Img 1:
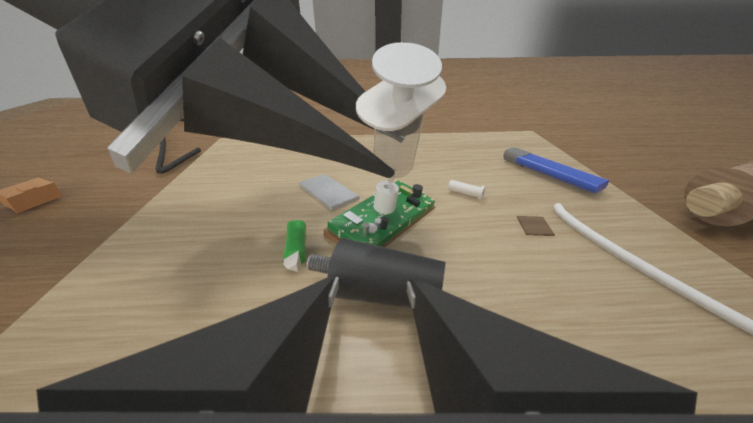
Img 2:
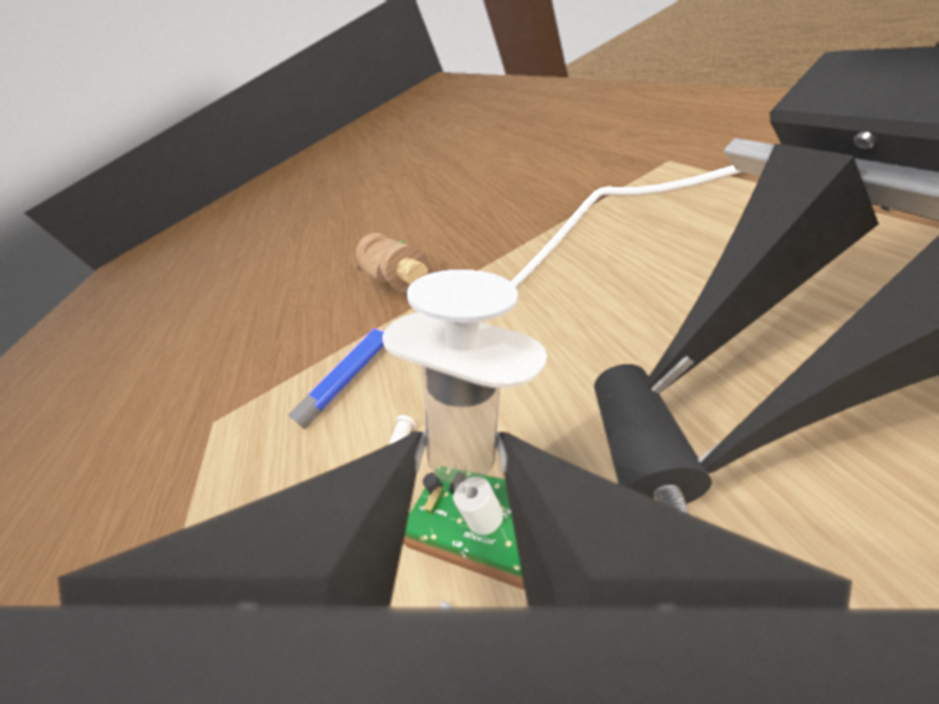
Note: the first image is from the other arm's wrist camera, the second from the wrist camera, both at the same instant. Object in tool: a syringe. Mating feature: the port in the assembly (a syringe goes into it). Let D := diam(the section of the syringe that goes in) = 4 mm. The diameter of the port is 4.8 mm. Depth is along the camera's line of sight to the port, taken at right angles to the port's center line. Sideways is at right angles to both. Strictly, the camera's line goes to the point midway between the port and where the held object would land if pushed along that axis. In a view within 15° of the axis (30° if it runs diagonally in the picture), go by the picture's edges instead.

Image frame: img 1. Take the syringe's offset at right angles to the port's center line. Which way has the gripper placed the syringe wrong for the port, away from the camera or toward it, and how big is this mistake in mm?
Away from the camera, 3 mm.
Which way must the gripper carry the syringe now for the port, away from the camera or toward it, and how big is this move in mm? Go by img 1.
Toward the camera, 3 mm.
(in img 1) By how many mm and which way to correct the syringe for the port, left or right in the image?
1 mm left
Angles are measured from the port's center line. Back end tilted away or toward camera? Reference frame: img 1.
toward
